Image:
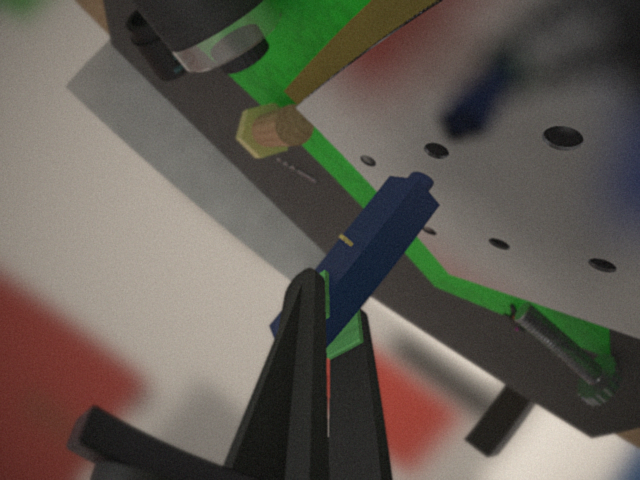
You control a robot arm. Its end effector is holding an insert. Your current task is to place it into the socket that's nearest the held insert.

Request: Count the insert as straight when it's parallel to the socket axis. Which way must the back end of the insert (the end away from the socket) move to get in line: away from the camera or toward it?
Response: Toward it
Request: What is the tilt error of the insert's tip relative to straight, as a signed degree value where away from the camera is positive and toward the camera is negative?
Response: -6°
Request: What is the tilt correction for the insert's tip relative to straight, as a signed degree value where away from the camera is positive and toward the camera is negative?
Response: +6°
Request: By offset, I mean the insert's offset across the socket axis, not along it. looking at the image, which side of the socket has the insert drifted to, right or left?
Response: right
